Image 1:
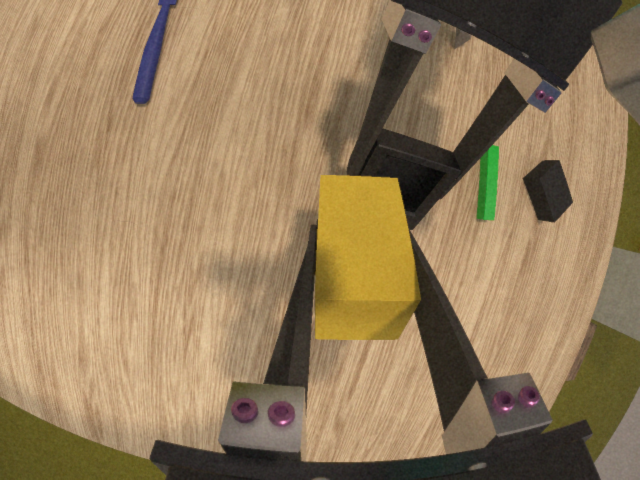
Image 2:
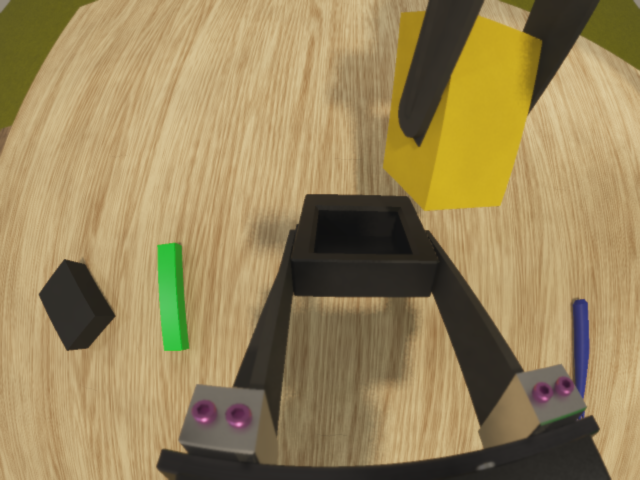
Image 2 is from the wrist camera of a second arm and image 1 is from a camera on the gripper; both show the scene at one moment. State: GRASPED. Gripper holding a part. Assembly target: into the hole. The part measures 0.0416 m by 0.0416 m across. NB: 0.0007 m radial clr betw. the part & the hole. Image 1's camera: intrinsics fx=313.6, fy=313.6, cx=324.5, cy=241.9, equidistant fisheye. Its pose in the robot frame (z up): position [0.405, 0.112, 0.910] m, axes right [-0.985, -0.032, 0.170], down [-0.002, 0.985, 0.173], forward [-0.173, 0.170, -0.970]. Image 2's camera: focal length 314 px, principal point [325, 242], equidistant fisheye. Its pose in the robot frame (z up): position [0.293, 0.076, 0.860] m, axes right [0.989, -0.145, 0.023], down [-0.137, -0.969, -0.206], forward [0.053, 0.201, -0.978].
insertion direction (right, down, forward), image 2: [0.00, 0.85, 0.53]
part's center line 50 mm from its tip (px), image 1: [360, 276]
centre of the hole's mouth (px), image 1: [403, 189]
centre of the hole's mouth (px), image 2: [361, 226]

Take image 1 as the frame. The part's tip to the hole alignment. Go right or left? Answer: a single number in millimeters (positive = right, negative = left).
30.5

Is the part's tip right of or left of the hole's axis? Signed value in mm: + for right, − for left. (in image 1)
-30.5

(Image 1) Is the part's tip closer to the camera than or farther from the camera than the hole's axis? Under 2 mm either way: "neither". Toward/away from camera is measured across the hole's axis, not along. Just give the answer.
closer

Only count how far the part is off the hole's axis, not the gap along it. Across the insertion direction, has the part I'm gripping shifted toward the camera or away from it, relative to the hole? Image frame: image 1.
It has shifted toward the camera.

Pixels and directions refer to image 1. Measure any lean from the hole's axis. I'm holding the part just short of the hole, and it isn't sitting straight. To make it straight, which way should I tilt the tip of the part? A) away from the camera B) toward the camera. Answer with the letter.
B

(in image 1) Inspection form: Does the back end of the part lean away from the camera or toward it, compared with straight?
The back end leans 5.3° toward the camera.
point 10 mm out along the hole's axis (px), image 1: [405, 200]
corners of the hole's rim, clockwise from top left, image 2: [318, 206], [397, 208], [414, 252], [313, 250]
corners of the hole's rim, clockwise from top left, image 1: [388, 157], [446, 175], [414, 214], [361, 202]
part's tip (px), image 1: [355, 203]

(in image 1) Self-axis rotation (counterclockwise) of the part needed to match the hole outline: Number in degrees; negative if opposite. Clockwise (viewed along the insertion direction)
-16.0
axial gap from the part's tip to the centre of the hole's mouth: 22.5 mm

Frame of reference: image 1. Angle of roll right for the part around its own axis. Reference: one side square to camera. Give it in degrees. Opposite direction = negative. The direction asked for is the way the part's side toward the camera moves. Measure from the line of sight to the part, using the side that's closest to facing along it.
8.1
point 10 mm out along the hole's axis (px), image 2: [362, 207]

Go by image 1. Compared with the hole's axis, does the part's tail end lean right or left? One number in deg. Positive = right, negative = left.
-0.4

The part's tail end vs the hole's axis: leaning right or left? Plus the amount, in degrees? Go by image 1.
left, 0.4°
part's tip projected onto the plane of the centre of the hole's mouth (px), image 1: [353, 176]
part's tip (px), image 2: [440, 185]
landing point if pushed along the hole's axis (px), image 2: [433, 228]
